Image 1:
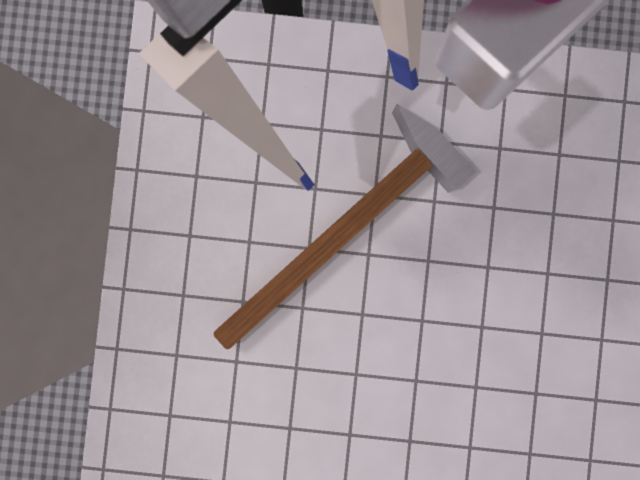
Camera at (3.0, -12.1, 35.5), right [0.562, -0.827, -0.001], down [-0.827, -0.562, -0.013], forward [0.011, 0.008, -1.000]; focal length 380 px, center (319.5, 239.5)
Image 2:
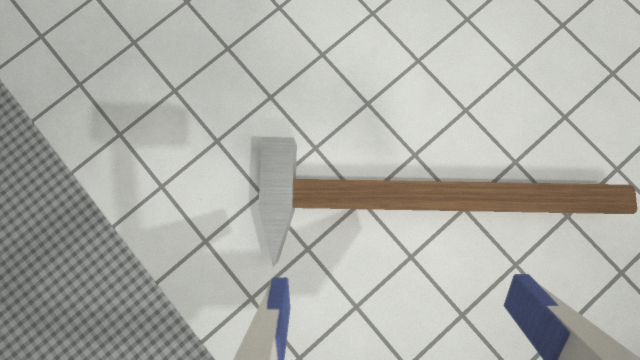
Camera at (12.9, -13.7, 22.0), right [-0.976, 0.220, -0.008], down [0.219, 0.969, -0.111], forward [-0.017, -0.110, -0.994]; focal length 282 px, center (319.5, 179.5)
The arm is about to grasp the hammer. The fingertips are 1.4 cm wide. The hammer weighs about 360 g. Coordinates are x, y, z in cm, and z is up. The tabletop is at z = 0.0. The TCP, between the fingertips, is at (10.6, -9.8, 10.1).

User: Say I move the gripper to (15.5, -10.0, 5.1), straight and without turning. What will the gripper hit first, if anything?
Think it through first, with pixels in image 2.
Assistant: Path of the gripper's tip: (398, 291) to (293, 283)
Height above the table: 10.1 cm to 5.1 cm
Nothing is in the way.
Answer: Nothing
